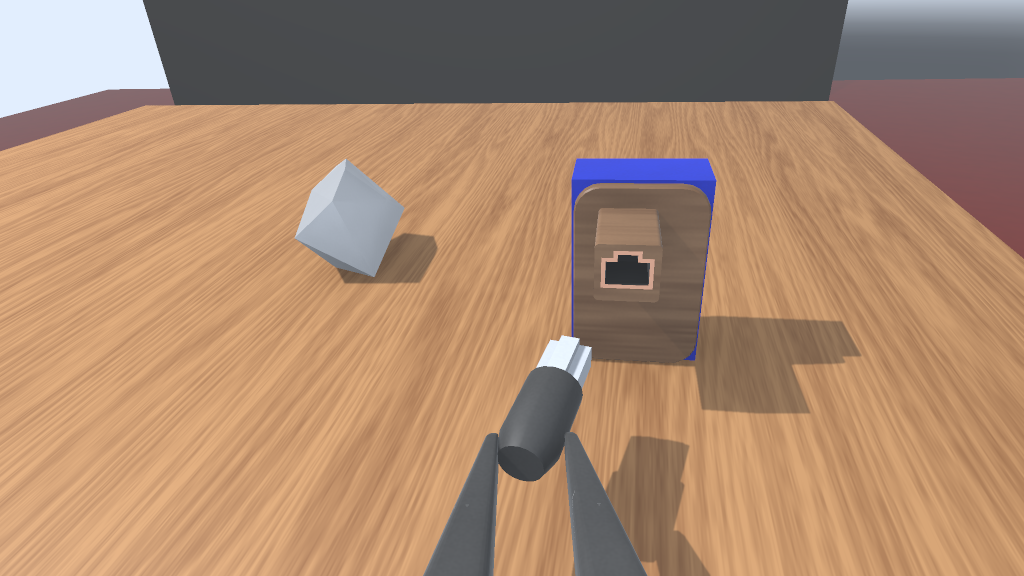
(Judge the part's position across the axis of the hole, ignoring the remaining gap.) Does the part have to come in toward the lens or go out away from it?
in
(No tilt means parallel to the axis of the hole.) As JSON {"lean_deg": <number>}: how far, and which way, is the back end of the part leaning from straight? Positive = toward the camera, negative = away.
{"lean_deg": -4}
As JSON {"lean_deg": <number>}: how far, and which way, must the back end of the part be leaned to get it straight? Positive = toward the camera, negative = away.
{"lean_deg": 4}
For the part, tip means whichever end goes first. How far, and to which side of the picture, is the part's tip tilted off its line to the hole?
11° to the right
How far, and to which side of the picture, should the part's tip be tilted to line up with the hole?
11° to the left
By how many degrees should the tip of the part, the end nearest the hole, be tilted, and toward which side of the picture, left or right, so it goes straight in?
11° to the left
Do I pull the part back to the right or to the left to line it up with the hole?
right
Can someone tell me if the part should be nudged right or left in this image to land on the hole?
It should be nudged right.
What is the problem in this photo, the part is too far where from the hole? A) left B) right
A
